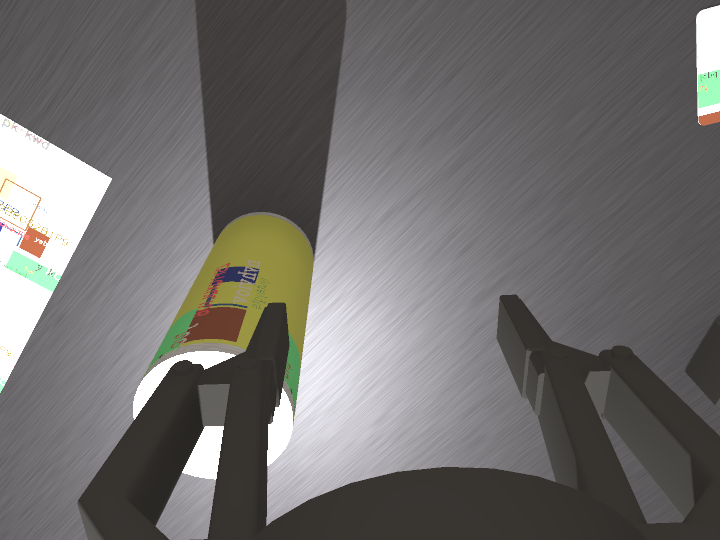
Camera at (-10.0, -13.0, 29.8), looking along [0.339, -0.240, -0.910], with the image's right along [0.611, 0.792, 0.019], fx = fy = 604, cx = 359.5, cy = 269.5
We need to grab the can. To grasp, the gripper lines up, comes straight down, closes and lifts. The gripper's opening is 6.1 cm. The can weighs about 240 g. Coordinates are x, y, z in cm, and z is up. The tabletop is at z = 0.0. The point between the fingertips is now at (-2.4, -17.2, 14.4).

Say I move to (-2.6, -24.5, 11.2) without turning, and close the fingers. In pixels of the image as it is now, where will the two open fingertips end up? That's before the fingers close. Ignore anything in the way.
(141, 384) and (308, 379)

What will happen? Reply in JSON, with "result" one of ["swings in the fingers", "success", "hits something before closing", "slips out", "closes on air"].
{"result": "success"}
